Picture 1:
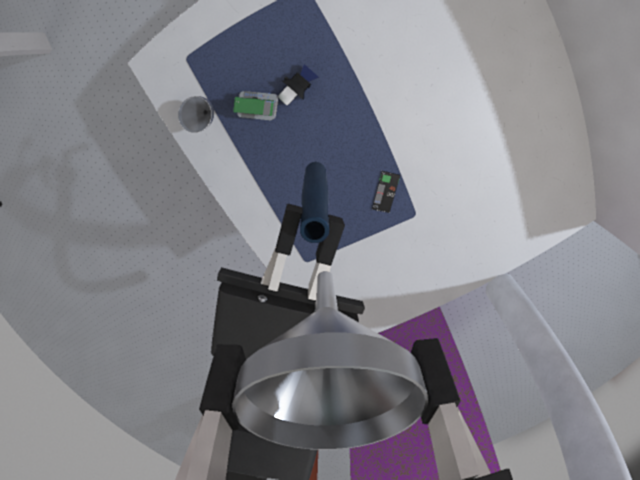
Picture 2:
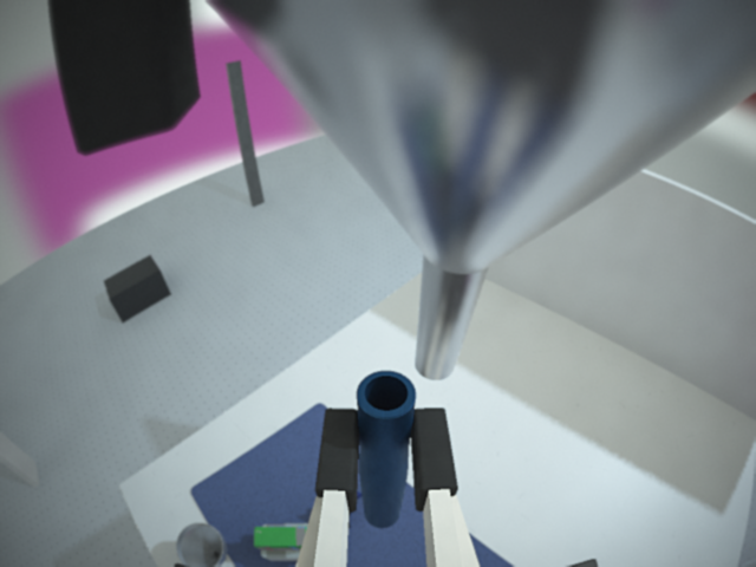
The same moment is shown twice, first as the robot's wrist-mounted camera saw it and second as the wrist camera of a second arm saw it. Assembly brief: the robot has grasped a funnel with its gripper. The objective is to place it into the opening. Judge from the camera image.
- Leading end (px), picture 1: (325, 277)
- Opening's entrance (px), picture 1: (314, 230)
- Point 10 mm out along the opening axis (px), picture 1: (314, 240)
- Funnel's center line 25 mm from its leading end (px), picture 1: (326, 317)
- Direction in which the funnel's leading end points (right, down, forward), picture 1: [-0.01, -0.51, 0.86]
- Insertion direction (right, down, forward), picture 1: [-0.01, -0.47, 0.88]
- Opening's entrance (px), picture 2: (386, 392)
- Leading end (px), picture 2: (434, 363)
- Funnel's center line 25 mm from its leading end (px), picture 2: (458, 246)
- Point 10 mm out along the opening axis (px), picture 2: (387, 367)
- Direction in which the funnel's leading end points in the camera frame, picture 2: [-0.02, 0.76, 0.65]
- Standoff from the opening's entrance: 23 mm
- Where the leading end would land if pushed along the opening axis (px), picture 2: (422, 427)
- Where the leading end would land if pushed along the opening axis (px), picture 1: (324, 251)
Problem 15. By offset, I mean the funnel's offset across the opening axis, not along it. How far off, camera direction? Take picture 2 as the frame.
9 mm too close to the camera.
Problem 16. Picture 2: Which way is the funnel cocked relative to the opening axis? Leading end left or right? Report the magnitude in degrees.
1° left
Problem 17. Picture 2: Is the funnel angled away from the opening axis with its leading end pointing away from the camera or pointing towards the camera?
Away
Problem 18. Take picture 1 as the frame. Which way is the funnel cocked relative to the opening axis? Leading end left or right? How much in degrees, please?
0°
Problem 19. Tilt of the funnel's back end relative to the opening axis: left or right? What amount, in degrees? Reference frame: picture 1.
0°
